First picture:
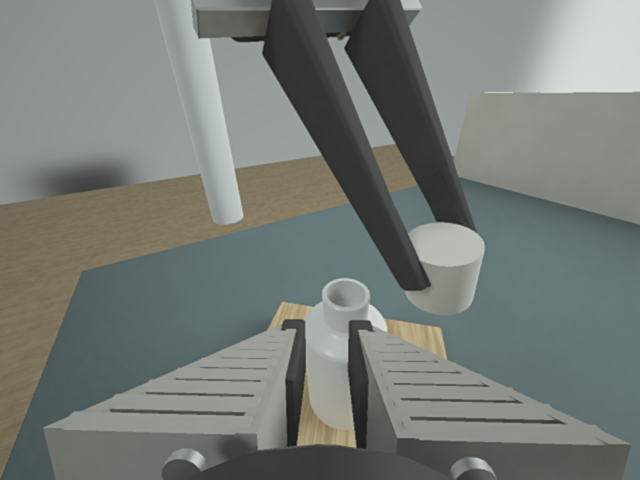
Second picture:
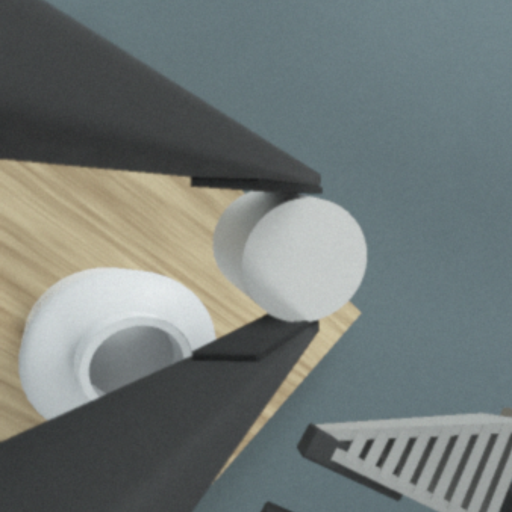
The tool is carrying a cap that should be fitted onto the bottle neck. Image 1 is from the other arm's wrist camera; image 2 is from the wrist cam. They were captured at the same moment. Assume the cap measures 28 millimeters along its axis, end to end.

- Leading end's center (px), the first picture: (437, 290)
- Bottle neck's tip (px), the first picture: (345, 292)
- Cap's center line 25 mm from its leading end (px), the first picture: (441, 248)
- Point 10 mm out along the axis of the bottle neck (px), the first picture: (346, 277)
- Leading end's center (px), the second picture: (270, 242)
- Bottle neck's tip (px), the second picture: (138, 366)
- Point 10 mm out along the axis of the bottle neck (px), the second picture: (144, 372)
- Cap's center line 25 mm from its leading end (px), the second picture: (303, 258)
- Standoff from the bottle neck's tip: 9 mm
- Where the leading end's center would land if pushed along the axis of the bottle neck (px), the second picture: (260, 242)
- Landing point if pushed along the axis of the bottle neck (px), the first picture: (433, 303)

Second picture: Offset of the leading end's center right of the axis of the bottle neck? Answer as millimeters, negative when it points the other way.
29

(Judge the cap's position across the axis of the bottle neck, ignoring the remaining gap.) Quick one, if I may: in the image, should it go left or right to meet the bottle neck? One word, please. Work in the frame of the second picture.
left

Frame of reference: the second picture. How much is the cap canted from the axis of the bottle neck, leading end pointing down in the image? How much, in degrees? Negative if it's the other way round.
-10

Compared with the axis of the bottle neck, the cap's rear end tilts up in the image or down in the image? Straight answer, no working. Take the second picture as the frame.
Down

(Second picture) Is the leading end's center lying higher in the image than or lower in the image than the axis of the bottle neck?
Higher

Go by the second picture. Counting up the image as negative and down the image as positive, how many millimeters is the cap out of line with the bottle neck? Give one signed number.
-31 mm

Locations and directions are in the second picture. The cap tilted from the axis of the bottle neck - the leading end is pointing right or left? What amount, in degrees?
0°

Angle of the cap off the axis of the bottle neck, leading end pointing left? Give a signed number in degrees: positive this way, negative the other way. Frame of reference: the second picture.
0
